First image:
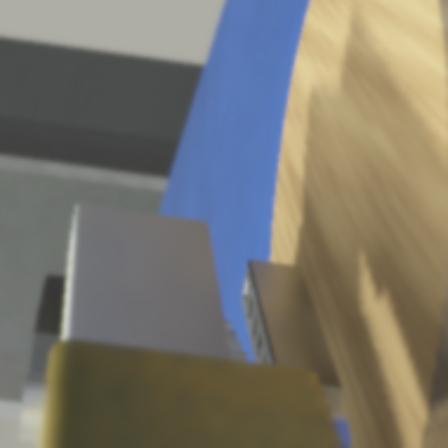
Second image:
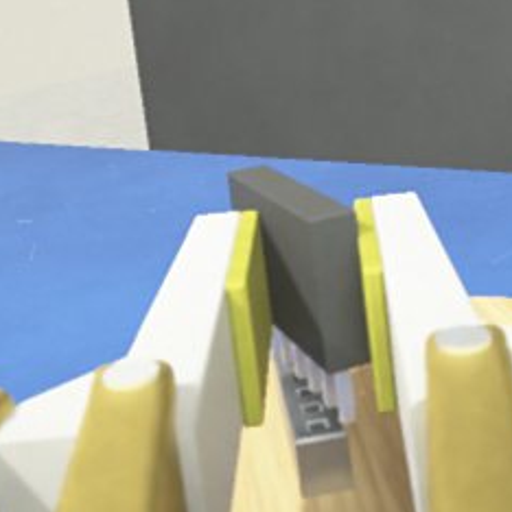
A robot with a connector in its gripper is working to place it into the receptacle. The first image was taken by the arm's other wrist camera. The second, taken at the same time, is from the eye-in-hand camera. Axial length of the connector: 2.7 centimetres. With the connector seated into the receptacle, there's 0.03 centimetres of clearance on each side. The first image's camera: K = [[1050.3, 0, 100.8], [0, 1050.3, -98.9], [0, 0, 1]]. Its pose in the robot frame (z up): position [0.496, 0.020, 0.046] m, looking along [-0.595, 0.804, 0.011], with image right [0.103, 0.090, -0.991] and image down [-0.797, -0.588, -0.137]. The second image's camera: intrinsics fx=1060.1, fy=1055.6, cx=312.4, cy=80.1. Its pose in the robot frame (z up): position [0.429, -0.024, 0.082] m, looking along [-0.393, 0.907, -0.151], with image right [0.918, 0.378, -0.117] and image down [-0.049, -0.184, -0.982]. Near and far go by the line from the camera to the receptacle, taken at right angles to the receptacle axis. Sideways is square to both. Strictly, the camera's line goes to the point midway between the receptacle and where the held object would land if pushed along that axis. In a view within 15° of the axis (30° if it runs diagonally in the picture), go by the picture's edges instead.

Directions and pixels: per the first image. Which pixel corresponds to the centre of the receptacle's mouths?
[256, 335]

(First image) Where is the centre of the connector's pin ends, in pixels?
[243, 353]

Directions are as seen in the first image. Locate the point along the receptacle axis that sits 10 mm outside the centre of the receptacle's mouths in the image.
[182, 324]

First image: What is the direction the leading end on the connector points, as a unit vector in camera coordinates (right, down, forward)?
[0.99, 0.14, -0.01]

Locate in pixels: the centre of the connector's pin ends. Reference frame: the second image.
[309, 382]

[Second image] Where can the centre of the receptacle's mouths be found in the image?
[304, 383]

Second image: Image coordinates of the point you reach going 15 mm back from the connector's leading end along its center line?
[296, 276]

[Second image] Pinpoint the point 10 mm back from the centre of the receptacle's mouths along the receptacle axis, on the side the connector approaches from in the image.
[296, 315]

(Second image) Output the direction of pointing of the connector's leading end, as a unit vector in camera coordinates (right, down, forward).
[0.12, 0.98, 0.15]

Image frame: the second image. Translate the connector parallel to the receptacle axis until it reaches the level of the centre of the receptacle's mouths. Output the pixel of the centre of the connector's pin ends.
[311, 400]

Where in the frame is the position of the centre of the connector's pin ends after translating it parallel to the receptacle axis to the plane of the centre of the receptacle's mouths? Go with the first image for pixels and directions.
[262, 356]

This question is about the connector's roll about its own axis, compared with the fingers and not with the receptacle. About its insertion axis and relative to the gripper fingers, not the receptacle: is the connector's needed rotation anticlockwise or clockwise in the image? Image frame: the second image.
clockwise

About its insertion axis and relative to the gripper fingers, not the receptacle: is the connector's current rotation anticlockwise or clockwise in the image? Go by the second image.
anticlockwise

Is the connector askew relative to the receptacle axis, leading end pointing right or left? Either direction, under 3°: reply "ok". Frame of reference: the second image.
ok

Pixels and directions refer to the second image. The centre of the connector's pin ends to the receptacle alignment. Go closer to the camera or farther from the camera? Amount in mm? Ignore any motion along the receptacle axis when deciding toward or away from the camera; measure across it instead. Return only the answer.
5.5 mm farther

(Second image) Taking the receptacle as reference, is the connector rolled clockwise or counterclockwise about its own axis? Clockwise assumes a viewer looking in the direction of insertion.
counterclockwise

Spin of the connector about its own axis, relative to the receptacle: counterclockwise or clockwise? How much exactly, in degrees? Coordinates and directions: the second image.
14° counterclockwise

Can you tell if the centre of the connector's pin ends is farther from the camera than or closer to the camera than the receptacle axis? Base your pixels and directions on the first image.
closer

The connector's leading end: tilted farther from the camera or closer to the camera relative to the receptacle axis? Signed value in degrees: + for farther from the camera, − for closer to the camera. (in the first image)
0
